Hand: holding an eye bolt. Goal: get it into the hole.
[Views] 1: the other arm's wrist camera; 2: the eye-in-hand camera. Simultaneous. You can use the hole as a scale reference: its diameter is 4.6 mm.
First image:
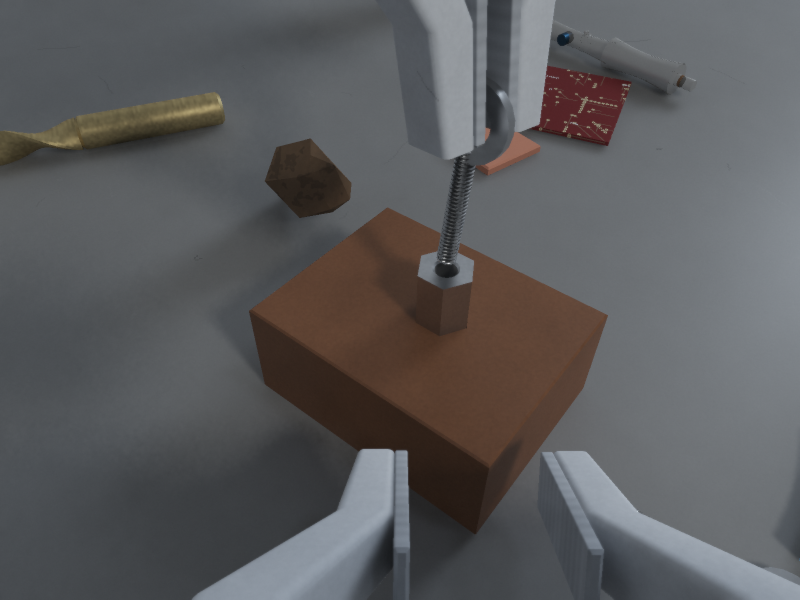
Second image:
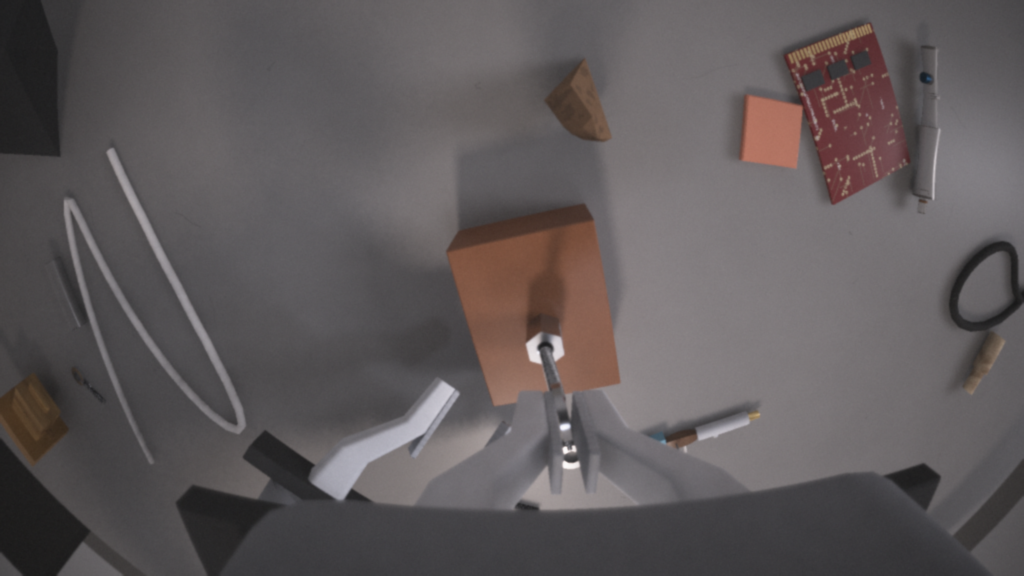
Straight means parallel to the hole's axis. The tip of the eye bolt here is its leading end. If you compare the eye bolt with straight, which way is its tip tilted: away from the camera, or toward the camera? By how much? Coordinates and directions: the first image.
Toward the camera, 4.5 degrees
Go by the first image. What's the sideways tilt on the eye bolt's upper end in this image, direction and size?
Right, 5.1°
